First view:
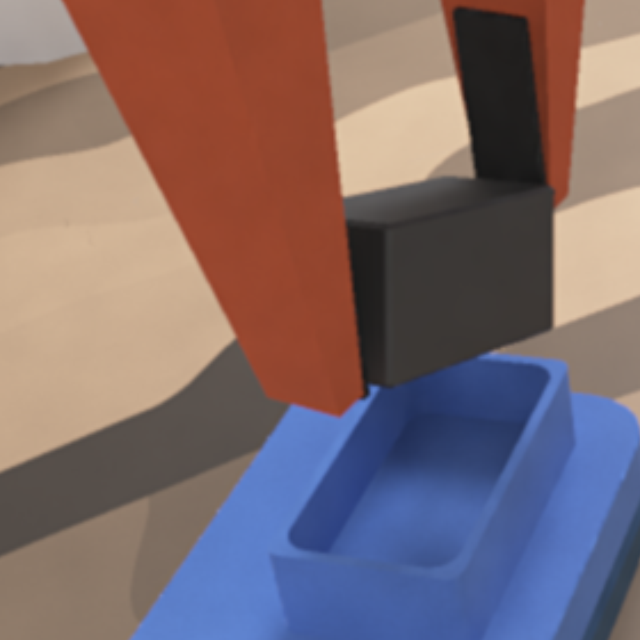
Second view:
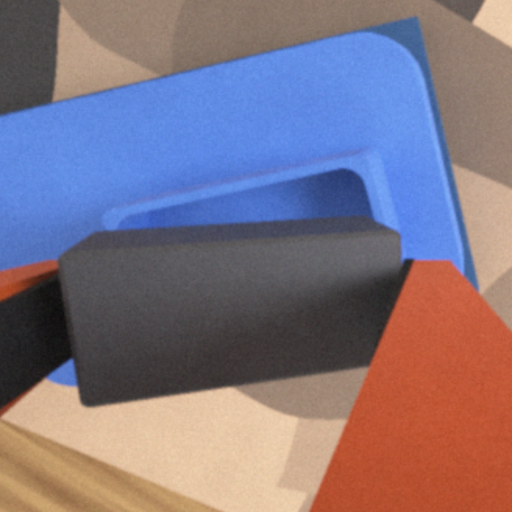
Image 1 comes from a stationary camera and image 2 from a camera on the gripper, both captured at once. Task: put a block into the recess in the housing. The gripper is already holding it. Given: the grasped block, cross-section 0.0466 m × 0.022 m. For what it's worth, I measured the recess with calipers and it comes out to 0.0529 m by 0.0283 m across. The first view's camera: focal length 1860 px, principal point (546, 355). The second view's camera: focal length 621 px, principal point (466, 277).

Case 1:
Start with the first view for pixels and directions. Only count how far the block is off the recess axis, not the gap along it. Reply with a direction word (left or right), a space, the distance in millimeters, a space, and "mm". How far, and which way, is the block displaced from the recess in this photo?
right 2 mm
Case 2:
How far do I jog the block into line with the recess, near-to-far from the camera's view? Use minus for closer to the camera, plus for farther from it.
-3 mm
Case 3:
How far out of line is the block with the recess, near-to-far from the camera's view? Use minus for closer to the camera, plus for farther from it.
+3 mm
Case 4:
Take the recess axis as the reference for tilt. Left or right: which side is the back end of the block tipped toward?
Right
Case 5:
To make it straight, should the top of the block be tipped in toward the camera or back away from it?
It should be tipped 21 degrees in toward the camera.
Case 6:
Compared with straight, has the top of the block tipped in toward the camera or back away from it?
It has tipped 21 degrees back away from the camera.
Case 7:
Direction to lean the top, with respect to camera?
Toward the camera.
